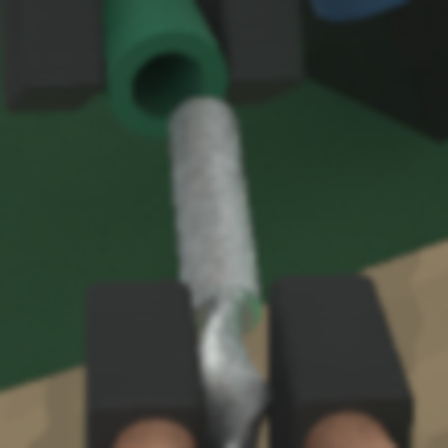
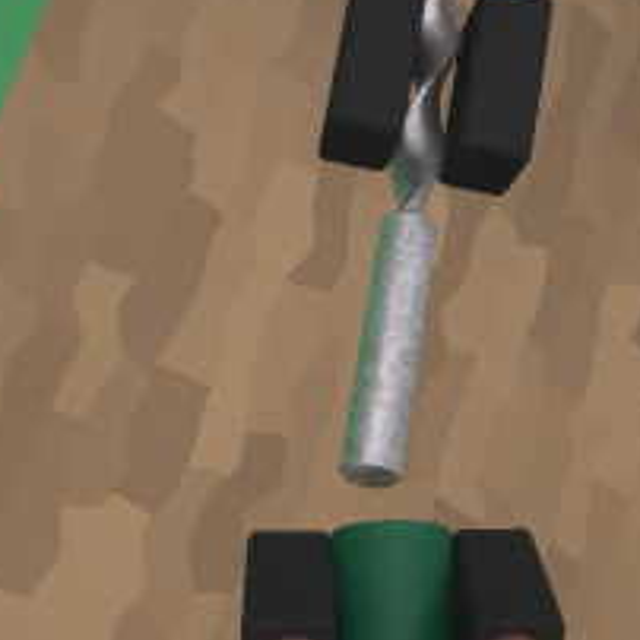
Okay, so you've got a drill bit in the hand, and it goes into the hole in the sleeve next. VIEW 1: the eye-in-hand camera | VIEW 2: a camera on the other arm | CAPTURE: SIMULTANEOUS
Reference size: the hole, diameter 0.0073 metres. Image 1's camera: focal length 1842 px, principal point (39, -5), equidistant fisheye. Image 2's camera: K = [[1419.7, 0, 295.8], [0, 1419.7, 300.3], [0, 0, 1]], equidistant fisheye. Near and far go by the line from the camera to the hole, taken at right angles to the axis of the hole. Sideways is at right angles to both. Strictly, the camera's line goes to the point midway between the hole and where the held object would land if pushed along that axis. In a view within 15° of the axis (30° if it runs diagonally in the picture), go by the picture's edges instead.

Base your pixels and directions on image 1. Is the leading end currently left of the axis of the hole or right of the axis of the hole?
Right

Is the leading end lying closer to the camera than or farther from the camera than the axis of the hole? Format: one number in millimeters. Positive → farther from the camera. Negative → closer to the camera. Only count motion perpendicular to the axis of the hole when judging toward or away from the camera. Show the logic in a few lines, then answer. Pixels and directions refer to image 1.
Image 1: leading end at (202, 122), hole at (168, 85)
Image 2: leading end at (368, 480), hole at (391, 533)
Let g be the gap along the axis, d the offset away from image 1's camera, and s the offset to the right in image 1
s ≈ 1.4 mm
In image 1 it looks 4.4 mm out along the axis: 0.53 g + 0.85 d - 0.01 s = 4.4
In image 2 it looks 5.3 mm out along the axis: 0.97 g - 0.19 d + 0.11 s = 5.3
Solving: g = 5.6 mm, d = 1.7 mm
Answer: 1.7

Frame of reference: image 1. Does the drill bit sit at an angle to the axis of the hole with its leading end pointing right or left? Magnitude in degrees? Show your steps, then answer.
Leading end at (202, 122)
30 mm back along its center line: (224, 328)
If it were straight, that would be at (290, 313)
The difference has a component of 66.3 px left
At about 12.83 px/mm, that's 66.3 / 12.83 = 5.2 mm
Its rear end leans asin(5.2 / 30) = 10° that way, so its leading end points right
Answer: 10° right
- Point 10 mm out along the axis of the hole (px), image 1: (192, 139)
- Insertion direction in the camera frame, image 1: [-0.16, -0.44, 0.89]
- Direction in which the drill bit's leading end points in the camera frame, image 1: [0.02, -0.48, 0.88]
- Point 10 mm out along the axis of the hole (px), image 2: (389, 434)
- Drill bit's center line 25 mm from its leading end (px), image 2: (404, 253)
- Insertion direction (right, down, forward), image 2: [0.00, 0.92, -0.38]
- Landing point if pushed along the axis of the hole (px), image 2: (369, 536)
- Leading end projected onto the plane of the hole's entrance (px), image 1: (188, 93)
